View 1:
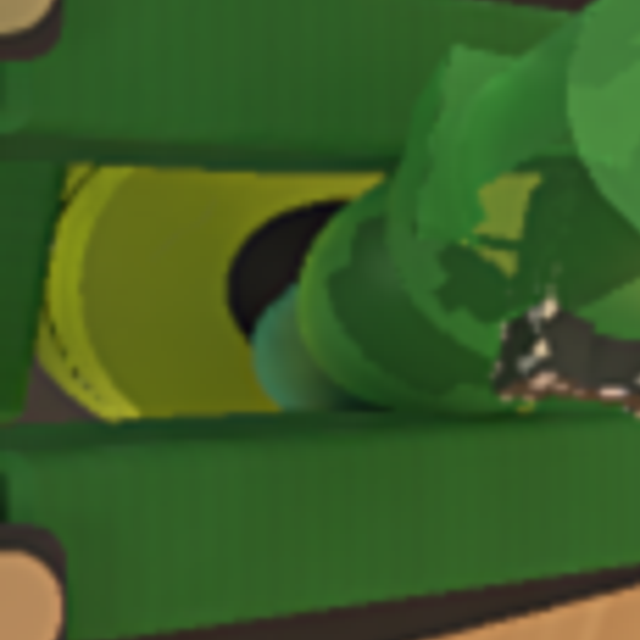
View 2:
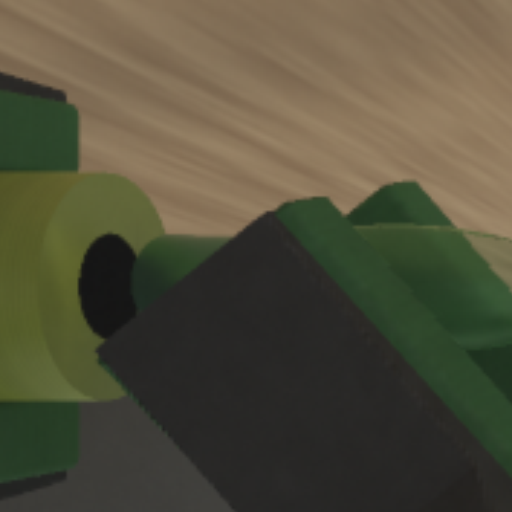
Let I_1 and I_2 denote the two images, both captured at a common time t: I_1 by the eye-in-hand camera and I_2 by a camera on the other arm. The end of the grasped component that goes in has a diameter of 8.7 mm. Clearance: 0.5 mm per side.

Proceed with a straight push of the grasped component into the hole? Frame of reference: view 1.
Not yet. Swing the grasped component's rear end 11° down in the image, pivoting on its leading end. Shift the grasped component 3.3 mm up in the image. Then guide it straight in.
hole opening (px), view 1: [345, 289]
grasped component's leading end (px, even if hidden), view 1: [360, 353]
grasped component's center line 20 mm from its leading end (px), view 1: [460, 295]
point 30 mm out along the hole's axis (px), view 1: [502, 309]
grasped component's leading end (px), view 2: [165, 280]
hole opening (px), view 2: [111, 286]
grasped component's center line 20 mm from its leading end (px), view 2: [369, 287]
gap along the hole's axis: 2.9 mm
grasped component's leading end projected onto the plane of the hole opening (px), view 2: [132, 280]
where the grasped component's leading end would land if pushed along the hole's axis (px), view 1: [347, 351]
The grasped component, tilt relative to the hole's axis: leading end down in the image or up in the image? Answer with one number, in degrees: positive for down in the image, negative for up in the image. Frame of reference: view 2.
-2
